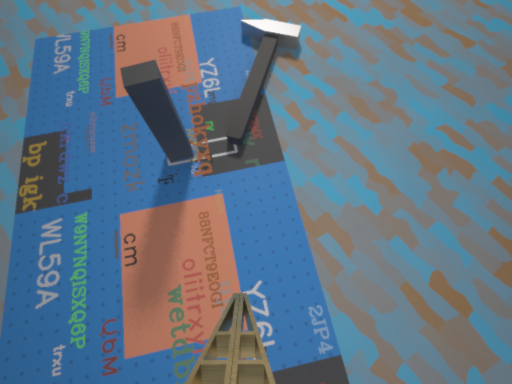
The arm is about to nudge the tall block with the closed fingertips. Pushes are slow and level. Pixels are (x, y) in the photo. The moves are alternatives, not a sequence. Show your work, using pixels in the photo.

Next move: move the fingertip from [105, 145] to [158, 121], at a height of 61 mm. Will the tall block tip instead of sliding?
Center of mass: [164, 121]
The push is 61 mm up, and the edge of the base is 14 mm past the center of mass.
Tipping takes table friction over about 0.2, and most tables have more.
Answer: Yes

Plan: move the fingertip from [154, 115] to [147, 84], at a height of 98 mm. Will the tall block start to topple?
Center of mass: [164, 121]
The push is 98 mm up, and the edge of the base is 10 mm past the center of mass.
Tipping takes table friction over about 0.1, and most tables have more.
Answer: Yes.

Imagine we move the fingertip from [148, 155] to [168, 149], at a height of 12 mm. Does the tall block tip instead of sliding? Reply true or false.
Center of mass: [164, 121]
The push is 12 mm up, and the edge of the base is 13 mm past the center of mass.
Tipping takes table friction over about 1.1, and most tables have less.
Answer: false
